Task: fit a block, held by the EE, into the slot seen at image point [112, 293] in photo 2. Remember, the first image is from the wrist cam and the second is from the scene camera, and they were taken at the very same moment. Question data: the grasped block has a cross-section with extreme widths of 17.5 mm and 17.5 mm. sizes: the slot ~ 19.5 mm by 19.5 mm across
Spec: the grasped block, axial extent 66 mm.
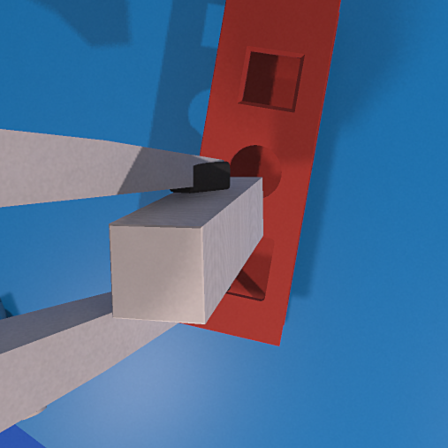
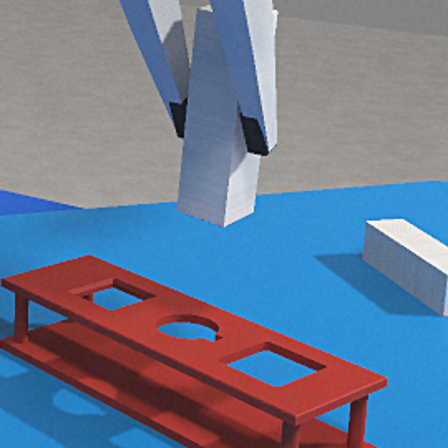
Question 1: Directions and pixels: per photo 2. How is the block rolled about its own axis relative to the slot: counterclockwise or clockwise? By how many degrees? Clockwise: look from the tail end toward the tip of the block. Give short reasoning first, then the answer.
Across its tip, its midline runs from (191, 204) to (238, 220)
Matched to the slot, that would run from (194, 203) to (235, 221)
So it's rolled about 10° counterclockwise
=> counterclockwise, 10 deg
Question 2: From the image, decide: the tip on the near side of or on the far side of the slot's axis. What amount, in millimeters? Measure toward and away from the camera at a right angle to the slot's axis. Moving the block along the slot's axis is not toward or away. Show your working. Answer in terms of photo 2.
Tip at (215, 212), slot at (112, 293)
Gap along the axis ≈ 41.6 mm
Pushed straight in, it lands at (207, 333)
Its miss has a component of 33.9 px to the near side
Scale that way ≈ 1.13 px/mm
Offset = 33.9 / 1.13 = 30.0 mm
=> near side, 30.0 mm
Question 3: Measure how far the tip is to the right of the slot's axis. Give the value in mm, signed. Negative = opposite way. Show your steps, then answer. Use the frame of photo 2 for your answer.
Tip at (215, 212), slot at (112, 293)
Gap along the axis ≈ 41.6 mm
Pushed straight in, it lands at (207, 333)
Its miss has a component of 97.3 px right
Scale that way ≈ 2.99 px/mm
Offset = 97.3 / 2.99 = 32.5 mm
=> 32.5
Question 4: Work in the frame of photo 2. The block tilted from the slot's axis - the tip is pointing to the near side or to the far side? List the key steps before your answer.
If it were straight, the block would be seen about 72° from end-on
It's seen about 68° from end-on
Its tail end leans 72 - 68 = 4° to the near side, so its tip points to the far side
=> far side
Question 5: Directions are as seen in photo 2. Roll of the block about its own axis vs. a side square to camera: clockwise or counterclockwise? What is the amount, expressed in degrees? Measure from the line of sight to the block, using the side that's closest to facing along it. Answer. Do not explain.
clockwise, 30 deg
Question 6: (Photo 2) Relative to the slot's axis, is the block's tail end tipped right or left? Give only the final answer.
right
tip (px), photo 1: (234, 205)
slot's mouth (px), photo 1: (270, 79)
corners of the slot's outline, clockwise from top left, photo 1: (249, 49), (300, 57), (291, 108), (241, 100)
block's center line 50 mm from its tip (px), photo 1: (183, 249)
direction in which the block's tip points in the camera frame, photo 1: [0.20, -0.09, 0.98]
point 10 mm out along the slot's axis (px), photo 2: (113, 266)
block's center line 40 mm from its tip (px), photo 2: (228, 92)
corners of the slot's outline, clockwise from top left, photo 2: (72, 291), (113, 279), (151, 295), (110, 308)
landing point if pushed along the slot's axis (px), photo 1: (252, 194)
